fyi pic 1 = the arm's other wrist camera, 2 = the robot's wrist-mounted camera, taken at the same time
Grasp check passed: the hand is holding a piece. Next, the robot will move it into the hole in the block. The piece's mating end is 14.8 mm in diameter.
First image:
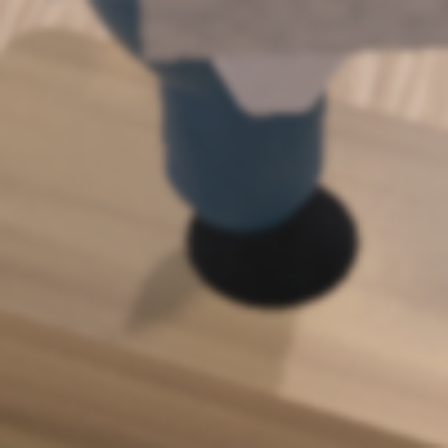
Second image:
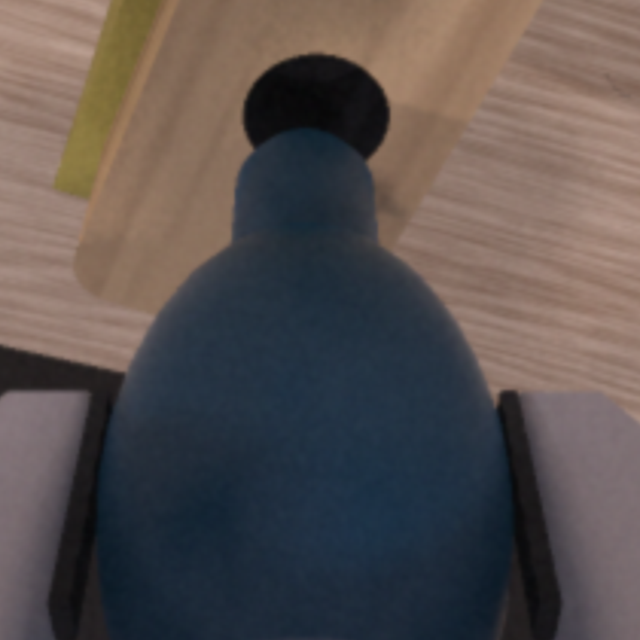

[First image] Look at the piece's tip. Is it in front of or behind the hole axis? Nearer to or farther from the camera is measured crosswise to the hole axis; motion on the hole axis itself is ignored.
Behind
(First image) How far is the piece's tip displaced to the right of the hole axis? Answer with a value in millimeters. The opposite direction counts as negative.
-2.7
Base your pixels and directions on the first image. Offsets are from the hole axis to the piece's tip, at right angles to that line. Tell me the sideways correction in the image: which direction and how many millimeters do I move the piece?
Right, 2.7 mm
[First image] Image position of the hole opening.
(272,239)
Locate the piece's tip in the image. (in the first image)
(244,182)
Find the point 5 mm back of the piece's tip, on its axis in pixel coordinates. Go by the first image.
(243,145)
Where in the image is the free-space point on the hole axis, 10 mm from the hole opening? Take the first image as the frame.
(272,169)
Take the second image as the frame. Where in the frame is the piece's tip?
(304,172)
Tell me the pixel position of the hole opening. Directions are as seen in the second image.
(316,117)
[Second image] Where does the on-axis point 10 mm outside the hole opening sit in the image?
(317,169)
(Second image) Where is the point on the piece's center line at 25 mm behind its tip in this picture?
(304,333)
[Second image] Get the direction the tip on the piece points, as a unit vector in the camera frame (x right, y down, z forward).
[0.00, -0.55, 0.84]
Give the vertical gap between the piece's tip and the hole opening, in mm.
6.9 mm
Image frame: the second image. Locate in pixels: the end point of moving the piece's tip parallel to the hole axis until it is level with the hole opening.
(304,137)
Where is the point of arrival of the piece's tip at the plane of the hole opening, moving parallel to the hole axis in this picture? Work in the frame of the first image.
(244,229)
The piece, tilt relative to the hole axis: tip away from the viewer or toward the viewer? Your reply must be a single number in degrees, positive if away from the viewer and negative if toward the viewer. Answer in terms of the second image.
0
